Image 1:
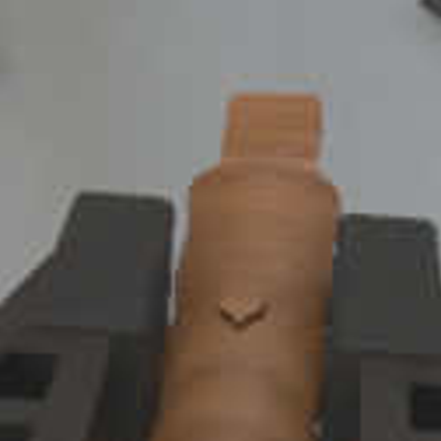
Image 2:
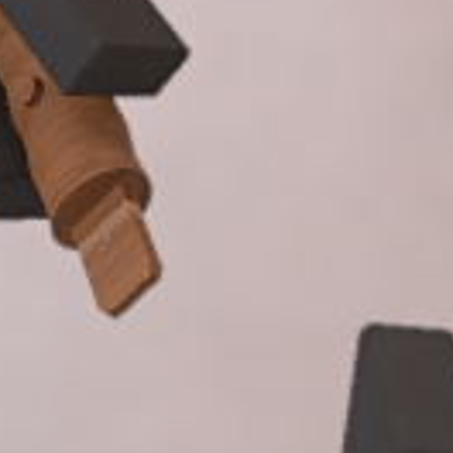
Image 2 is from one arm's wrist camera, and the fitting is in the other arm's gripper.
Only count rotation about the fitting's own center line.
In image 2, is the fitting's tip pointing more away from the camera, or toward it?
toward
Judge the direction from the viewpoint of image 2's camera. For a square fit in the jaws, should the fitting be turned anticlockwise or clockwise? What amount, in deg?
5.1 degrees anticlockwise
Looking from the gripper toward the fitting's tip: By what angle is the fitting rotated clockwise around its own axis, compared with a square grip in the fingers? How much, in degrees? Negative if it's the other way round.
-5.1
